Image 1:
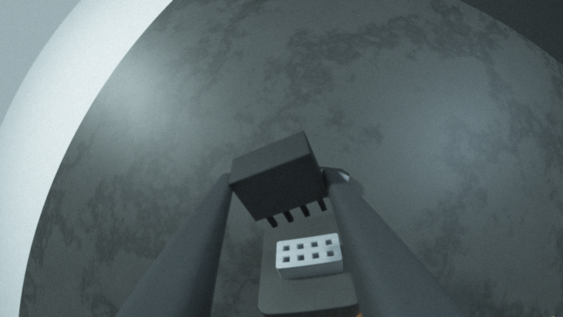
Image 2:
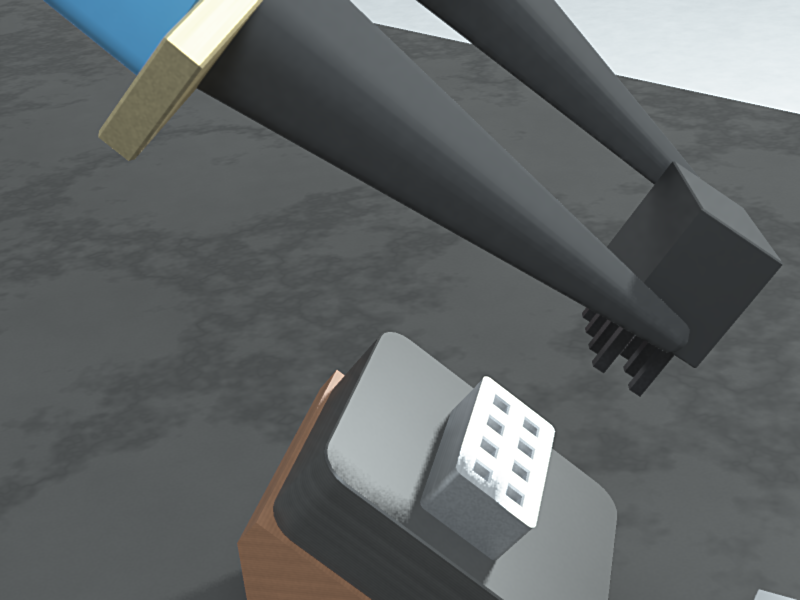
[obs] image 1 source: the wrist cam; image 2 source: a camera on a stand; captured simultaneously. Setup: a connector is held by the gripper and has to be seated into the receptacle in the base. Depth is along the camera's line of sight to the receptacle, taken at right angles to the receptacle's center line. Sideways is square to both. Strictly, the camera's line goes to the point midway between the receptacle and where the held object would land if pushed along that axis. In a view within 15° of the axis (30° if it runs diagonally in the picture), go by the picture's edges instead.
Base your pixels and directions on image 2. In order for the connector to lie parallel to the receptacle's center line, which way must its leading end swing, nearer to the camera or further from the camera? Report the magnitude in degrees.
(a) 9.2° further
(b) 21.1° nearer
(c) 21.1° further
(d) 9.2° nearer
a
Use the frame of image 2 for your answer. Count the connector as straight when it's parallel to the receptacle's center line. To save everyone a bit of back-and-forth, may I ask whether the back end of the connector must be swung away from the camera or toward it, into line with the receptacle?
Toward
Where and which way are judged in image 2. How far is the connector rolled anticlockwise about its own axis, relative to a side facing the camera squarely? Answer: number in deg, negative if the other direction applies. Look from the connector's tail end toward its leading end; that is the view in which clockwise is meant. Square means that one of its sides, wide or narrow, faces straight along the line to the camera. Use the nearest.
18.4
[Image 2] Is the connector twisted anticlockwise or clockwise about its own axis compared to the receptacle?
Anticlockwise
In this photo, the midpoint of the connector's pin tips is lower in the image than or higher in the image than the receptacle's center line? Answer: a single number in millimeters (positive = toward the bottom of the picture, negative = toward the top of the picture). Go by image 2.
0.3
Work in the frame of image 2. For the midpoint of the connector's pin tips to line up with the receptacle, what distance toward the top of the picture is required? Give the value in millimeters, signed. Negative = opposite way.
0.3
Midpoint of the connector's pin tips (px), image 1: [298, 211]
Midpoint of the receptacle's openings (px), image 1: [307, 250]
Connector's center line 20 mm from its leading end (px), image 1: [281, 181]
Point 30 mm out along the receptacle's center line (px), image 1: [298, 212]
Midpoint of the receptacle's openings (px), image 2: [508, 447]
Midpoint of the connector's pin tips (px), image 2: [609, 352]
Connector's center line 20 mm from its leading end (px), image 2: [675, 270]
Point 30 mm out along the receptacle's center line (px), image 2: [606, 353]
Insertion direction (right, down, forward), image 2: [-0.57, 0.65, 0.50]
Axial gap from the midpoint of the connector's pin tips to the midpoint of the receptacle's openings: 30.4 mm
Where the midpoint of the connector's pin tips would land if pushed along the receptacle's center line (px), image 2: [509, 448]
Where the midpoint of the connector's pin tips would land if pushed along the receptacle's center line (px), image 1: [307, 250]
